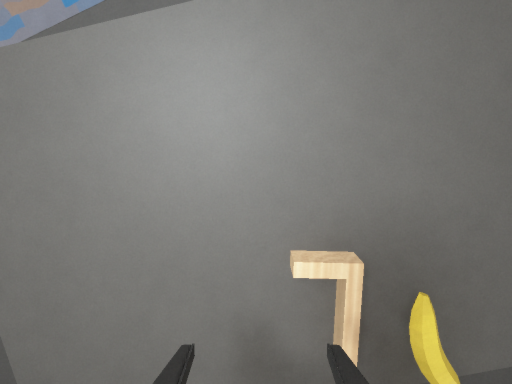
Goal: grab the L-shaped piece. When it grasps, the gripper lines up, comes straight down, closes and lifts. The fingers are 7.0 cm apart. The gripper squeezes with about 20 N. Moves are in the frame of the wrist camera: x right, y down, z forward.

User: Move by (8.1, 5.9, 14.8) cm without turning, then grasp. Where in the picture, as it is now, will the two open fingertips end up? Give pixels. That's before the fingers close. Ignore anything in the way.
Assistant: (305, 335) and (376, 335)

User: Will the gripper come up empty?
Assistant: No.

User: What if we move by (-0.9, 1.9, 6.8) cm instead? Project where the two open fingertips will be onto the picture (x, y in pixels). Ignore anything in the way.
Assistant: (200, 329) and (294, 329)

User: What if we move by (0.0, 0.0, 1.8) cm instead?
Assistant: (200, 334) and (320, 334)

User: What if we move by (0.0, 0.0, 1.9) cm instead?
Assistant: (200, 333) and (319, 333)

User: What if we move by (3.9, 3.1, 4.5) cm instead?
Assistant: (266, 362) and (371, 362)
